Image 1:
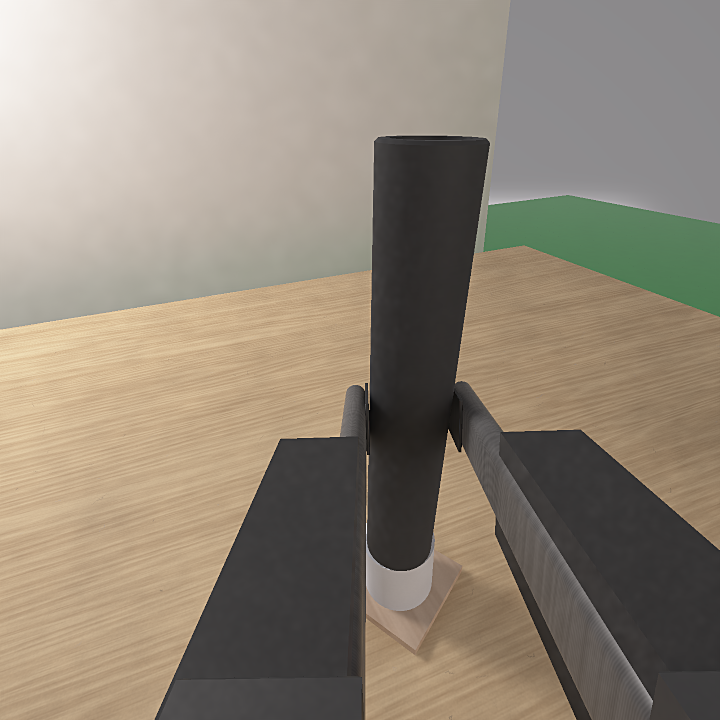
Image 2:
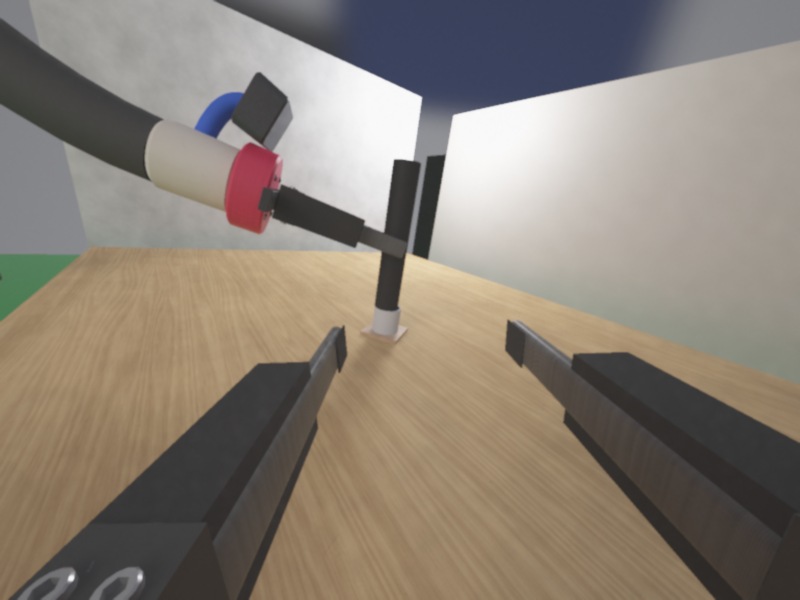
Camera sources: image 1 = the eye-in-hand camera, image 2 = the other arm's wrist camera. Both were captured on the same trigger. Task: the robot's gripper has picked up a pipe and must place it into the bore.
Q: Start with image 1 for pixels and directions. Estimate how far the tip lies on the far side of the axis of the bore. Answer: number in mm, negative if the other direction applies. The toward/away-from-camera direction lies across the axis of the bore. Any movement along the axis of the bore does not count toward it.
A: -2.2
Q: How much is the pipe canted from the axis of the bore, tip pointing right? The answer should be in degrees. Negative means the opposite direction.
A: -3
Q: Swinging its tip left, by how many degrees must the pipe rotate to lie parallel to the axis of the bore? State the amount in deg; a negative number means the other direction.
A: -3
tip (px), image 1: [398, 540]
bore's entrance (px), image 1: [398, 537]
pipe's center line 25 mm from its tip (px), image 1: [402, 496]
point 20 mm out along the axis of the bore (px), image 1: [398, 502]
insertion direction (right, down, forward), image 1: [0.05, 0.86, 0.51]
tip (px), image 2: [386, 306]
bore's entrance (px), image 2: [388, 306]
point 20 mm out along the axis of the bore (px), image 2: [390, 289]
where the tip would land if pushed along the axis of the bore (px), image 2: [386, 306]
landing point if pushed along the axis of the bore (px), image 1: [398, 541]
